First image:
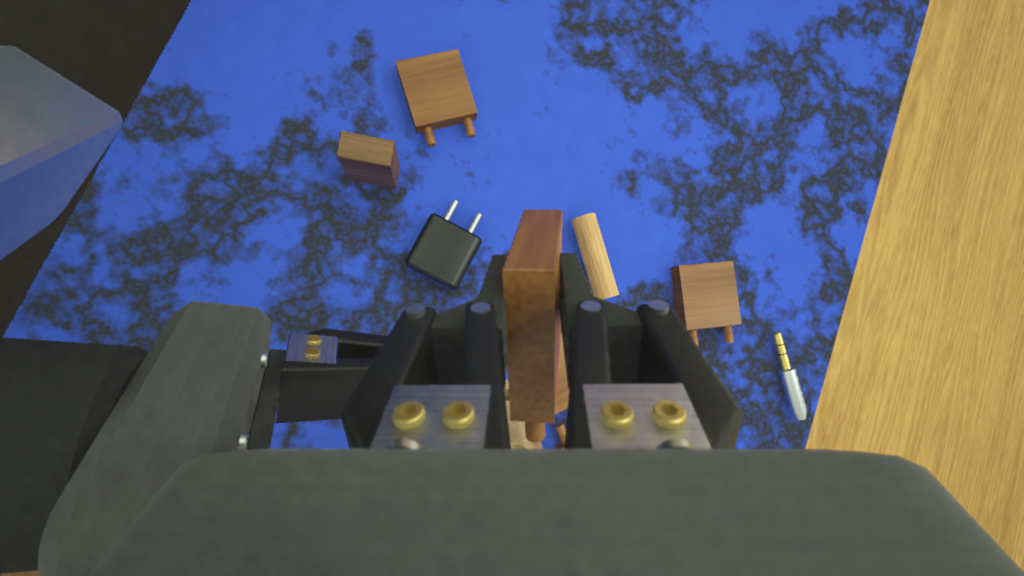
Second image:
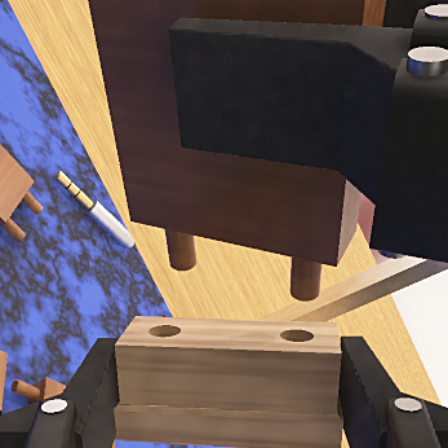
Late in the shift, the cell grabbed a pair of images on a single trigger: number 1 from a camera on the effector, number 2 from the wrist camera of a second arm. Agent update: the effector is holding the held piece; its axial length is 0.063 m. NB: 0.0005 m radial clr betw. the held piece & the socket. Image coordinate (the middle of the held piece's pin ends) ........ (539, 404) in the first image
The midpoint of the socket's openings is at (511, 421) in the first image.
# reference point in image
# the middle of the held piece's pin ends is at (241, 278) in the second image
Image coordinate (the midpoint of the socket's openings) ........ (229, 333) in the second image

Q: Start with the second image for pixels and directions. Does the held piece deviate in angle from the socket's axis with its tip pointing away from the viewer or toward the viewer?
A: away

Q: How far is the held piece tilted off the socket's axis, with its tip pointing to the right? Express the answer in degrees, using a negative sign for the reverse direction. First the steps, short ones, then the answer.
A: Tip at (241, 278)
50 mm back along its center line: (232, 35)
If it were straight, that would be at (243, 22)
The difference has a component of 11.4 px to the left
At about 5.65 px/mm, that's 11.4 / 5.65 = 2.0 mm
Its back end leans asin(2.0 / 50) = 2° that way, so its tip points to the right
=> +2

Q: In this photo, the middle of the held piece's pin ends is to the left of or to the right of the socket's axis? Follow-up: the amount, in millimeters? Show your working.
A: Tip at (241, 278), socket at (229, 333)
Gap along the axis ≈ 10.8 mm
Pushed straight in, it lands at (241, 323)
Its miss has a component of 11.6 px to the right
Scale that way ≈ 4.36 px/mm
Offset = 11.6 / 4.36 = 2.7 mm
=> 2.7 mm right

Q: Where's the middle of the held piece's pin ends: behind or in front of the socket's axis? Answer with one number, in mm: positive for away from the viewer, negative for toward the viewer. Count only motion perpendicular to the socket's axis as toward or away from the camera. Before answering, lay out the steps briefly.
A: The second image: tip at (241, 278), socket at (229, 333)
The first image: tip at (539, 404), socket at (511, 421)
Let g be the gap along the axis, d the offset away from the second image's camera, and s the offset to the right in the second image
s ≈ 2.7 mm
In the second image it looks 12.3 mm out along the axis: 0.93 g + 0.37 d = 12.3
In the first image it looks 6.5 mm across the axis (right is positive): 0.84 d + 0.54 s = 6.5
Solving: g = 10.8 mm, d = 6.0 mm
=> +6.0

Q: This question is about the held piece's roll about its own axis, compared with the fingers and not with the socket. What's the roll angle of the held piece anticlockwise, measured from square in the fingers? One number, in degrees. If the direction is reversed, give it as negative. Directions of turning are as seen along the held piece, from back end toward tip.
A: -6

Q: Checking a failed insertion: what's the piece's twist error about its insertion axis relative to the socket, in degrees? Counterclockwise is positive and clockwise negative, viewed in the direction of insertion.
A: -19°
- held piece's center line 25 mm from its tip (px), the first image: (538, 345)
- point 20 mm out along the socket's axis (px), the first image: (530, 377)
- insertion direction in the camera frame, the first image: [-0.33, 0.87, 0.38]
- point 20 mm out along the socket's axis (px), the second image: (229, 244)
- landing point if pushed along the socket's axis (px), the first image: (528, 427)
